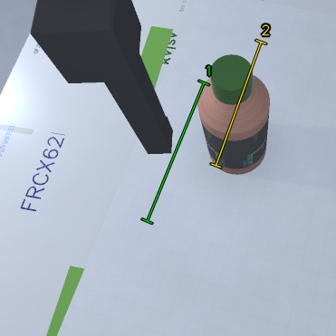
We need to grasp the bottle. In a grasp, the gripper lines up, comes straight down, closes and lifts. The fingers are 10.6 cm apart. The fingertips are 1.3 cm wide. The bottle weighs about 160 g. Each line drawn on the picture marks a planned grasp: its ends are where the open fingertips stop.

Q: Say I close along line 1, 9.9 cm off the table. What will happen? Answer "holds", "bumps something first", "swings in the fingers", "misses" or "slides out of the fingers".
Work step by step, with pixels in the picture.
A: Open fingertips: (147, 221) and (203, 82)
Way in: a finger hits the bottle at (211, 83).
Answer: bumps something first
